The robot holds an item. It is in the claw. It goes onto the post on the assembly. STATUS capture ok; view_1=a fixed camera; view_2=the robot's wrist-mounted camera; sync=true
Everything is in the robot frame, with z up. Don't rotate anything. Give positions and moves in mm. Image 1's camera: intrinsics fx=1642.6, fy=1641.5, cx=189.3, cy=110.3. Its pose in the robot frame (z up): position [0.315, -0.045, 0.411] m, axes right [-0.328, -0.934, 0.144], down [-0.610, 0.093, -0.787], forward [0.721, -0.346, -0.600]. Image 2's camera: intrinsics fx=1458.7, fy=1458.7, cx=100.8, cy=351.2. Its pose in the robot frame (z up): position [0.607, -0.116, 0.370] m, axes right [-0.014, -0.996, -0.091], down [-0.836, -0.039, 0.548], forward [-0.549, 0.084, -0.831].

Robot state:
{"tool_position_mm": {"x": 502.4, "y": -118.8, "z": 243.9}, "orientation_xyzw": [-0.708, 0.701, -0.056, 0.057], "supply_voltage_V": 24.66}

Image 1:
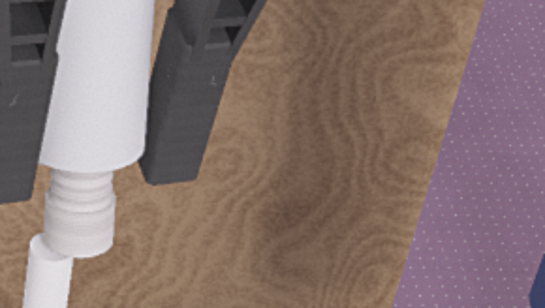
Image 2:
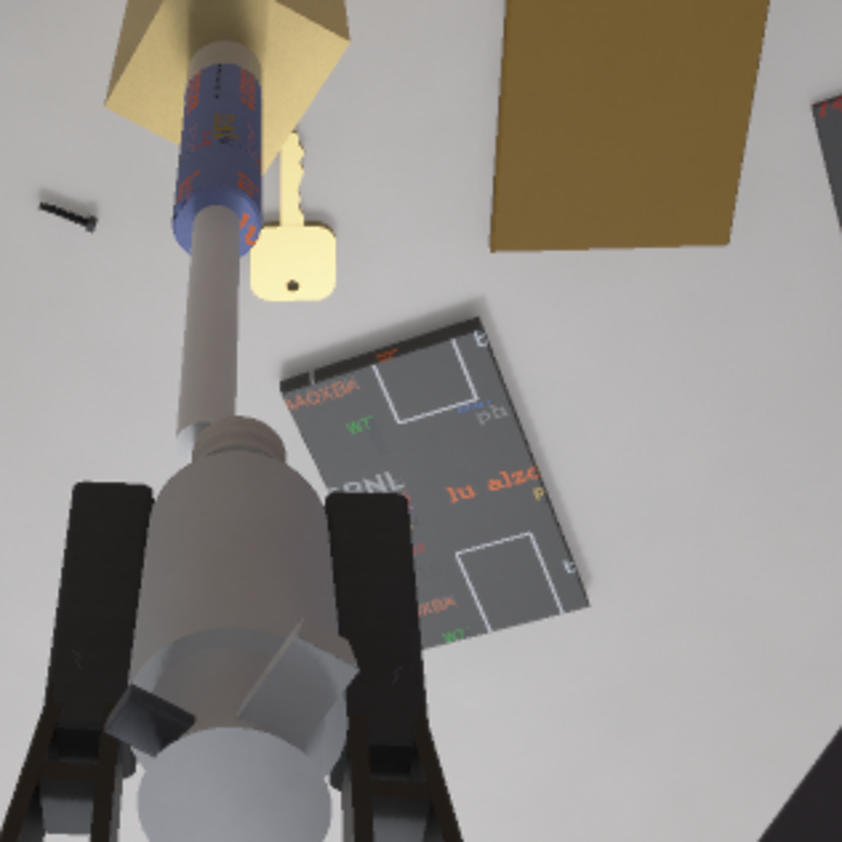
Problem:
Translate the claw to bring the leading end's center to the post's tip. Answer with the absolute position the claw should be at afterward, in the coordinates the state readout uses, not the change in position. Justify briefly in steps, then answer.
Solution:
Now at {"x": 502.4, "y": -118.8, "z": 243.9}
Move by {"x": 0.6, "y": 4.1, "z": -1.2}
x: 502.4 + 0.6 = 503.0
y: -118.8 + 4.1 = -114.7
z: 243.9 - 1.2 = 242.7
Answer: {"x": 503.0, "y": -114.7, "z": 242.7}
